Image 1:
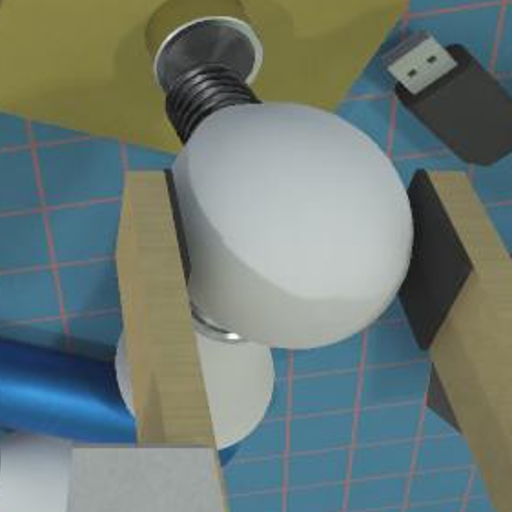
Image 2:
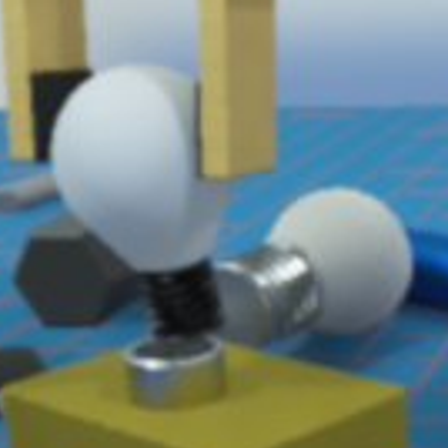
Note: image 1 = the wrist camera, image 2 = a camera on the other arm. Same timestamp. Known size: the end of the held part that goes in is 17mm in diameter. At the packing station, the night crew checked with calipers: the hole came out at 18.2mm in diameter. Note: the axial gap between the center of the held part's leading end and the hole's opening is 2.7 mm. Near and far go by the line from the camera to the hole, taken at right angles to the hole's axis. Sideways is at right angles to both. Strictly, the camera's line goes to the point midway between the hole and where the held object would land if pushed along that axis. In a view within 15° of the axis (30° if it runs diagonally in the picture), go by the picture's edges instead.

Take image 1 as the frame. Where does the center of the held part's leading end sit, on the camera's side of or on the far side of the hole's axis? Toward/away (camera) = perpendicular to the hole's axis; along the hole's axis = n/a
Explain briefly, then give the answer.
Image 1: leading end at (204,96), hole at (209,63)
Image 2: leading end at (189,328), hole at (173,348)
Let g be the gap along the axis, d the offset away from image 1's camera, and s the offset to the right in image 1
s ≈ -3.2 mm
In image 1 it looks 5.9 mm out along the axis: 0.63 g + 0.78 d + 0.01 s = 5.9
In image 2 it looks 3.9 mm out along the axis: 0.96 g + 0.29 d + 0.05 s = 3.9
Solving: g = 2.6 mm, d = 5.5 mm
So: Far side
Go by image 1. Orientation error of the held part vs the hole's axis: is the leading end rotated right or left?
Left
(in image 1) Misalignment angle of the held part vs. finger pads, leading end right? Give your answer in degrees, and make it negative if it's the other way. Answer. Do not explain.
-6
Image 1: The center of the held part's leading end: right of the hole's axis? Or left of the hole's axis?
Left
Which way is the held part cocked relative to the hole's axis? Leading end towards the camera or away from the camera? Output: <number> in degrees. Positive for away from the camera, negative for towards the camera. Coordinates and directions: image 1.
+5
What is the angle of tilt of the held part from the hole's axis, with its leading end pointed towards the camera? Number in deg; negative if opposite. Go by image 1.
-5
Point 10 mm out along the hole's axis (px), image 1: (222,94)
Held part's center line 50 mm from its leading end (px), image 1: (310,269)
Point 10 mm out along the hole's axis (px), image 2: (168,304)
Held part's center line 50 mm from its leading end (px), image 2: (133,107)
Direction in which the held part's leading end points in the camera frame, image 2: [0.14, 0.88, 0.45]
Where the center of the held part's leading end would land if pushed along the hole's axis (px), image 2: (190,340)
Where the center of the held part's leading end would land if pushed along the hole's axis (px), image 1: (201,88)
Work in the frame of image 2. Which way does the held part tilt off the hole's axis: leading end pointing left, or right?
Right
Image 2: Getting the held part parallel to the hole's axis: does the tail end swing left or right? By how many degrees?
Right, 7°
